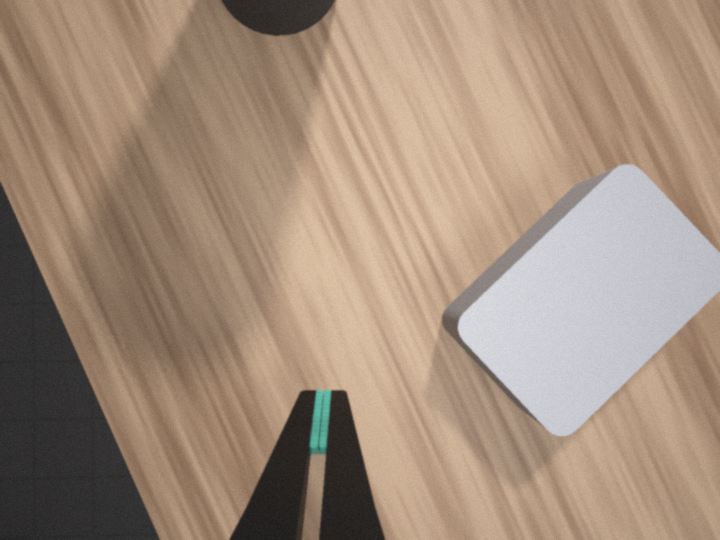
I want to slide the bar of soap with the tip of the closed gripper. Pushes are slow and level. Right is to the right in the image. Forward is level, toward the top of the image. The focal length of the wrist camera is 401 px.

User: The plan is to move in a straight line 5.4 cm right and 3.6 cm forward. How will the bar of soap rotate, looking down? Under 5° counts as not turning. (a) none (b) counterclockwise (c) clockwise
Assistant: c
